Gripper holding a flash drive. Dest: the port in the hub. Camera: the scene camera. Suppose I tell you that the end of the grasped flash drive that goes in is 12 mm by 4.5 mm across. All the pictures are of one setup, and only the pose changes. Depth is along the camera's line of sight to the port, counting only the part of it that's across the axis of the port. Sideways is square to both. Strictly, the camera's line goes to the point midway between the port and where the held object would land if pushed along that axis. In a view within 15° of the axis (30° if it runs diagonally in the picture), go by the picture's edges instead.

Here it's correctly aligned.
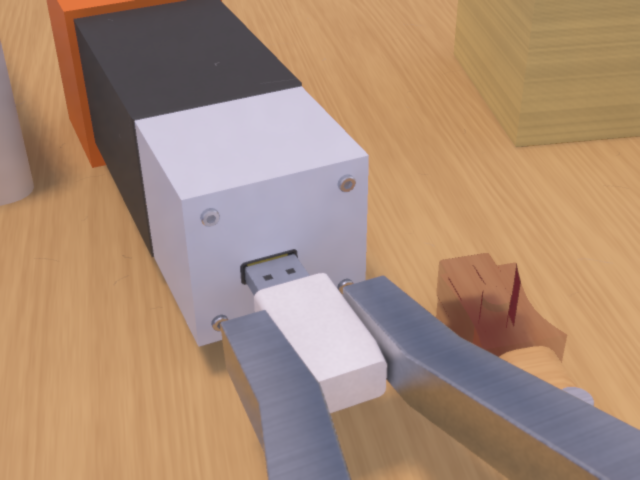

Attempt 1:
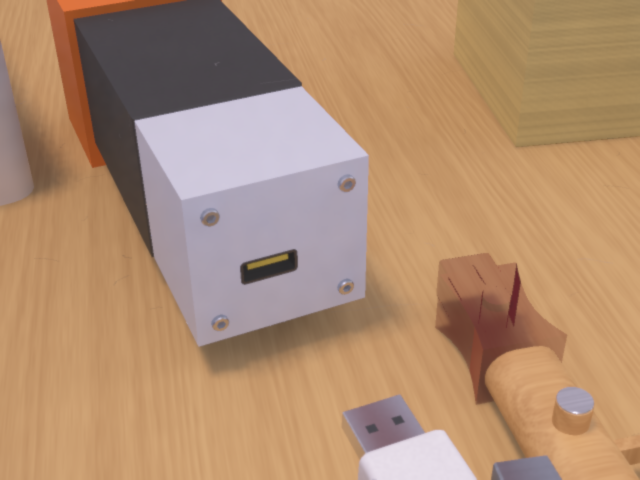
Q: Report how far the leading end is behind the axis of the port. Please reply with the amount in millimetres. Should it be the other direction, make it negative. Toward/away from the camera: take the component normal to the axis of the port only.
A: +2.1
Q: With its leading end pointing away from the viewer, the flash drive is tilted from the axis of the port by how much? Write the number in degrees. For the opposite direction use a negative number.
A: -2
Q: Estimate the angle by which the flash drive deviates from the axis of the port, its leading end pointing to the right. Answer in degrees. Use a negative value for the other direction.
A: +2
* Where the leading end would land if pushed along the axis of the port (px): (276, 270)
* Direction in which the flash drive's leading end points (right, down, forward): [-0.39, -0.58, 0.72]
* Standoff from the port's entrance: 47.0 mm

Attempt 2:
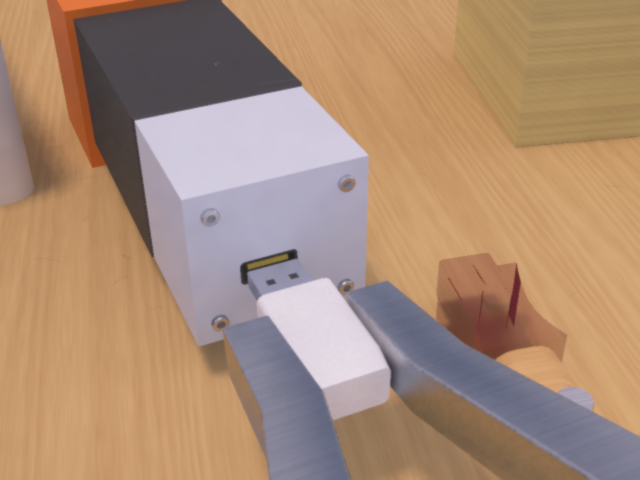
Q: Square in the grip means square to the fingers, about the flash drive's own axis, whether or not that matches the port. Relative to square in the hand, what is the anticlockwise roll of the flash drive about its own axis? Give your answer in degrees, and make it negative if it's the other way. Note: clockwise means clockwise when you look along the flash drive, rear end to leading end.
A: 0
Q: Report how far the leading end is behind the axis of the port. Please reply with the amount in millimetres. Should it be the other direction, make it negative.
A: -0.1
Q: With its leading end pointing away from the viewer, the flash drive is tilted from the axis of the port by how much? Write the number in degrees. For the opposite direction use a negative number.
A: 0
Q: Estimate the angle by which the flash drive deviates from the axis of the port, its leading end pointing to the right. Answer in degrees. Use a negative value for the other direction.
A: 0
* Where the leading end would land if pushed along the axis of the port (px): (269, 266)
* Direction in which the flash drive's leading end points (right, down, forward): [-0.40, -0.53, 0.75]
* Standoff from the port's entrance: 2.4 mm

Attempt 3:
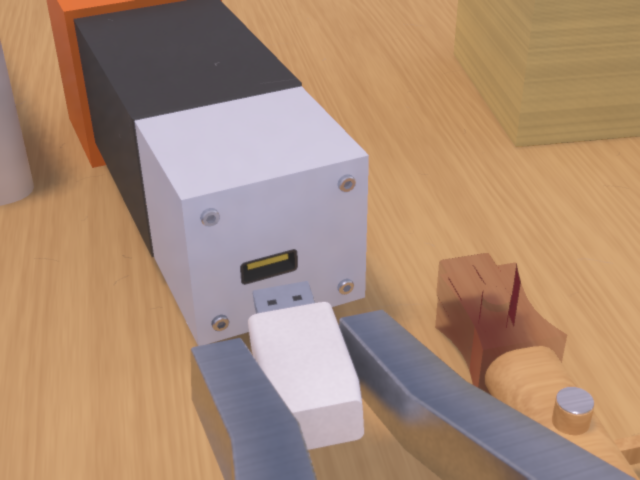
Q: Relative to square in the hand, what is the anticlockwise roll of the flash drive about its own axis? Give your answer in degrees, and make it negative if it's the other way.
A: +9
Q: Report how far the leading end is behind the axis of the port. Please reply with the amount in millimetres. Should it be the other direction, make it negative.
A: -2.4
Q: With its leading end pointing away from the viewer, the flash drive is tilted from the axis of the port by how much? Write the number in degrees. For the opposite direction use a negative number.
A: +9
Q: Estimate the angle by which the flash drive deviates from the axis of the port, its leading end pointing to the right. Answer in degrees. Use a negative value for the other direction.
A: +10
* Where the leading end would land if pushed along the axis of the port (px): (260, 262)
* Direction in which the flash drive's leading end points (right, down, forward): [-0.20, -0.51, 0.84]
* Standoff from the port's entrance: 11.9 mm

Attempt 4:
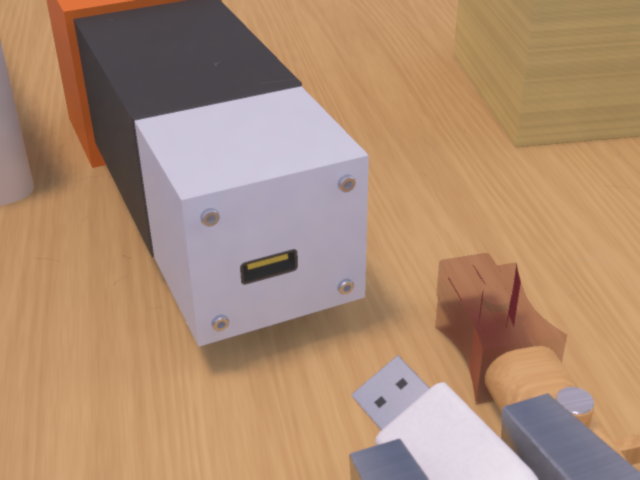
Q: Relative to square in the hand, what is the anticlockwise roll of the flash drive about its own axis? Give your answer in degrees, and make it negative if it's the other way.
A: +26
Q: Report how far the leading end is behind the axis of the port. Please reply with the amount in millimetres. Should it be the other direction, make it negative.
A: +4.3
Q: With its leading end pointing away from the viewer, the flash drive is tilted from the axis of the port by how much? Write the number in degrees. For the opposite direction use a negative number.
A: -5
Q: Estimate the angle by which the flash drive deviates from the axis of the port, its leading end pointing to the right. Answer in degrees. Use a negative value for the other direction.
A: -6
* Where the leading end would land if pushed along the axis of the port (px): (296, 265)
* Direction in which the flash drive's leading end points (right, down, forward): [-0.53, -0.52, 0.68]
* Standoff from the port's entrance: 40.3 mm

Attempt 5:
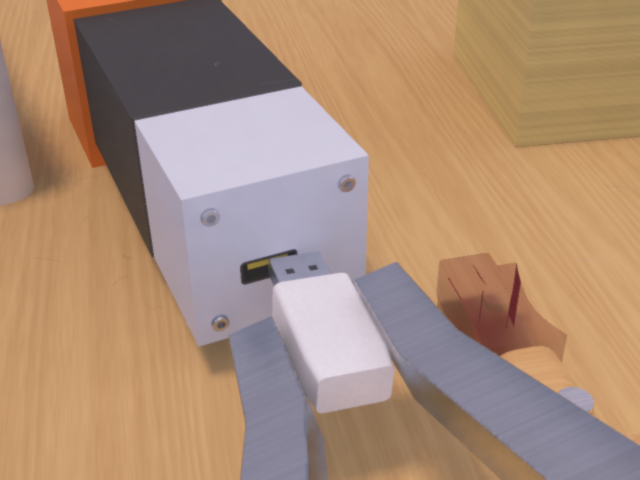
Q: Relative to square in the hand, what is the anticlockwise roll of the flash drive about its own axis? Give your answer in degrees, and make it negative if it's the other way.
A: -19
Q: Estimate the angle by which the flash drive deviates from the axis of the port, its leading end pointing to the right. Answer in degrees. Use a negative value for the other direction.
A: +6
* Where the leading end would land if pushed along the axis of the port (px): (292, 260)
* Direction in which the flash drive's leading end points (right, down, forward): [-0.30, -0.56, 0.77]
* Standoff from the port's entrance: 0.8 mm
